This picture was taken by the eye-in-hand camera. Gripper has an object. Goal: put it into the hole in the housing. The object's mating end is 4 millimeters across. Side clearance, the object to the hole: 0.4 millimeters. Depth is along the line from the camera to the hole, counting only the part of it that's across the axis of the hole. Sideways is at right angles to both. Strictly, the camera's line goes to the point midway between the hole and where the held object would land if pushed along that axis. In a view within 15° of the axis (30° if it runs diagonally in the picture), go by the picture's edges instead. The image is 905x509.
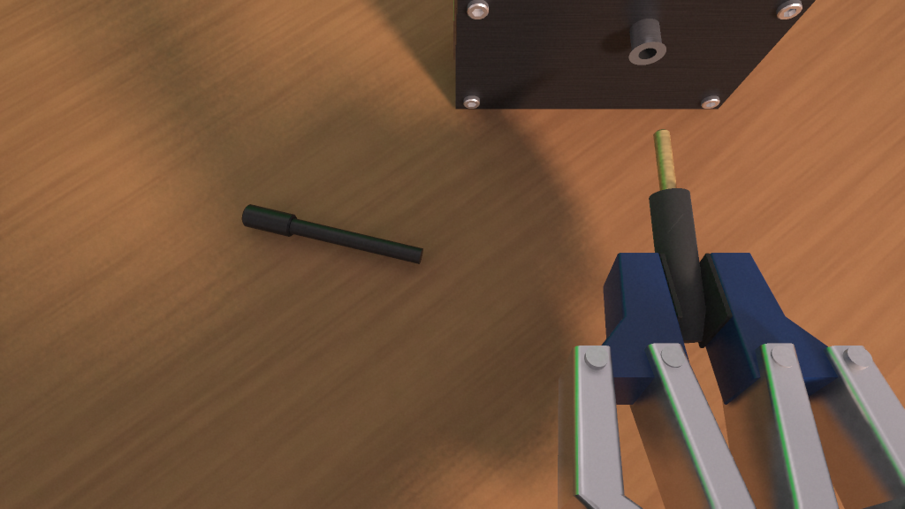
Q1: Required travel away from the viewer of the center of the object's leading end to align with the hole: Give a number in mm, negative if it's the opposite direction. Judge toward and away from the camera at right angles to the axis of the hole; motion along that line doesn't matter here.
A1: 1.5
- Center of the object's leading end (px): (661, 131)
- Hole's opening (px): (647, 53)
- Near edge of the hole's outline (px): (646, 48)
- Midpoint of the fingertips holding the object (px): (673, 271)
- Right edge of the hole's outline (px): (656, 51)
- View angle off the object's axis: 62.6°
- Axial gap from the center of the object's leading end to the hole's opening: 25.2 mm
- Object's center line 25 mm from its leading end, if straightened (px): (672, 222)
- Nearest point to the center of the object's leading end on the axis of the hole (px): (657, 135)
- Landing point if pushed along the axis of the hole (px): (650, 49)
